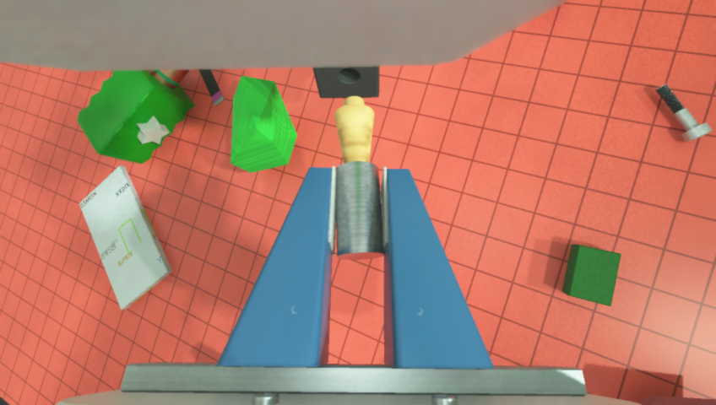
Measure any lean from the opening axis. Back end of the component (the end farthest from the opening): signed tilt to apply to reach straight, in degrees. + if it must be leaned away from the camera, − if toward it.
-2°
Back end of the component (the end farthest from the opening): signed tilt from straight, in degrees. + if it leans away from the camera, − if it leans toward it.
2°
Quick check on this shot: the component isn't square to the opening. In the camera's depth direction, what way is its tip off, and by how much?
Toward the camera, 2°
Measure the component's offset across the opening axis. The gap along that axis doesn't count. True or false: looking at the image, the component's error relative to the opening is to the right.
True
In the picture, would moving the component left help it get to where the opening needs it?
Yes
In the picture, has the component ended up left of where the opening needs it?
No
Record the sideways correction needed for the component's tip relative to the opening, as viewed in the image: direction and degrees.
Right, 3°
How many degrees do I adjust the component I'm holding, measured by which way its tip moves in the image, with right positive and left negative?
3°
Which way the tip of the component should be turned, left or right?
It should be turned to the right.
